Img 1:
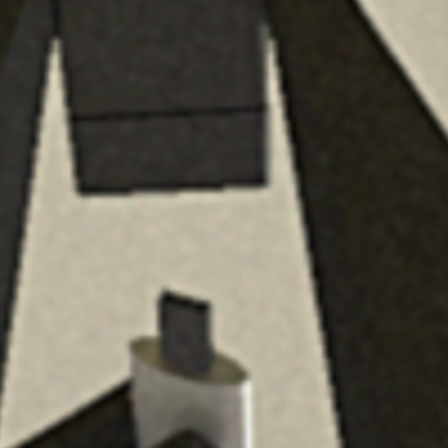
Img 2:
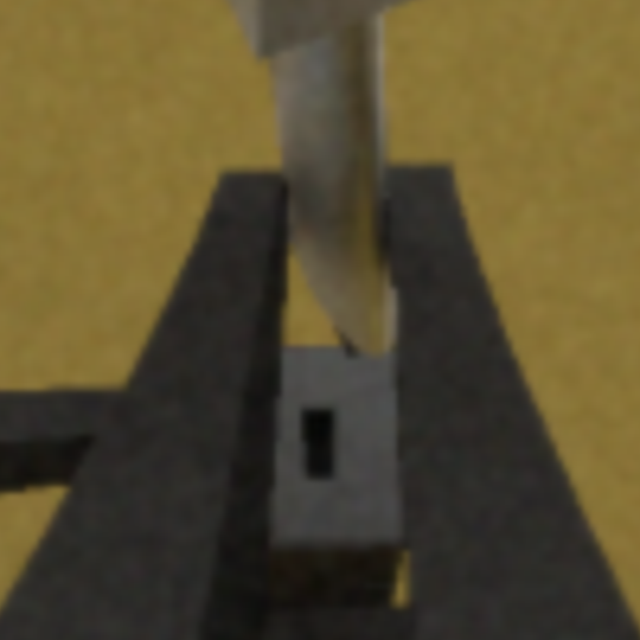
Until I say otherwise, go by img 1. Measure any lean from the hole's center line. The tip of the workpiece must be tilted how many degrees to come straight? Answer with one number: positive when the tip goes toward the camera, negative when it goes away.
+4°
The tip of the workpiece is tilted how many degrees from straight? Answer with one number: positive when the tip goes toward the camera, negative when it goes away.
-4°
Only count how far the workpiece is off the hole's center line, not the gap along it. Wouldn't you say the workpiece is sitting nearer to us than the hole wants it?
No
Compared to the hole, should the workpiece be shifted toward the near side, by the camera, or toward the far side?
Toward the near side, 1.1 mm.
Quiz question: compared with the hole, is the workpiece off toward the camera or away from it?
Away from it
